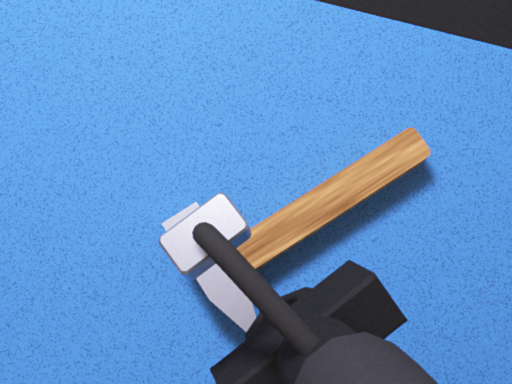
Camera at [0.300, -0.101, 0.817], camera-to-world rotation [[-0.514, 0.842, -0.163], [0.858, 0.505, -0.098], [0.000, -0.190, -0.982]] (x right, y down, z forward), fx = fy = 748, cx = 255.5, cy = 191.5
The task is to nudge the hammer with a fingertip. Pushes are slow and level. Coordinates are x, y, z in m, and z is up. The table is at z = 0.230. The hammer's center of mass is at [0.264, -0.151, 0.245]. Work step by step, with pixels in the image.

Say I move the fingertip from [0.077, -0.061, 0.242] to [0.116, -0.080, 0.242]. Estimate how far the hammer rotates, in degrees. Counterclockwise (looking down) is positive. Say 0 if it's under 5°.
Center of mass: [224, 262]
Path: [442, 119] to [398, 147]
Looking along the push, its line passes 0.002 m right of the center of mass.
That leaves almost no lever to turn it.
Answer: 0
